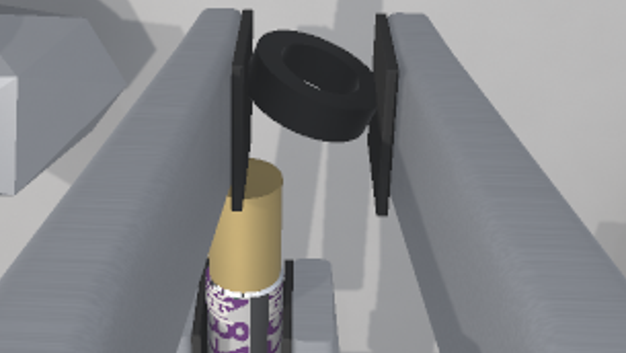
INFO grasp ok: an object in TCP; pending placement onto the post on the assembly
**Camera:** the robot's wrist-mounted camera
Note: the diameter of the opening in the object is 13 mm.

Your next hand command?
Tilt the object's rear end 21° left and 2° away from the camera, pivoting on its leading end. Shift the object 9.3 mm left and 0.5 mm away from the camera. Then slide it straight on.
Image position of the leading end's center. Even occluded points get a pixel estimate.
(304, 101)
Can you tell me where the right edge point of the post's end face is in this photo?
(282, 178)
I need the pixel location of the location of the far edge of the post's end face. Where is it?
(246, 157)
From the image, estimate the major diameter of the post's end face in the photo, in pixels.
76 px
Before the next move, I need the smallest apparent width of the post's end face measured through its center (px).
41 px
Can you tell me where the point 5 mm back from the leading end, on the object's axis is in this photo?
(317, 75)
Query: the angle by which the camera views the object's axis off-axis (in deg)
62°
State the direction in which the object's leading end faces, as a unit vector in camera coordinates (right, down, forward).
[-0.36, 0.77, 0.53]
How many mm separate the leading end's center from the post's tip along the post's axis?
14.7 mm
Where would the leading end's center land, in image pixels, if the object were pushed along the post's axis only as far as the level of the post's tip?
(301, 180)
